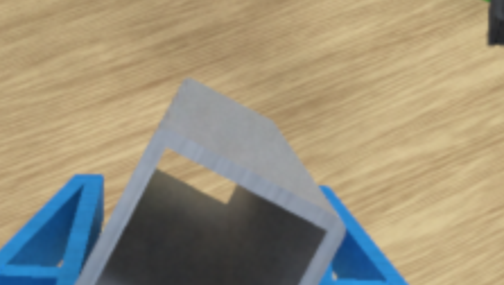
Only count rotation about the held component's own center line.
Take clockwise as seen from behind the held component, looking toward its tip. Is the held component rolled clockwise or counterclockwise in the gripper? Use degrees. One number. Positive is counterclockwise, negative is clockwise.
-25
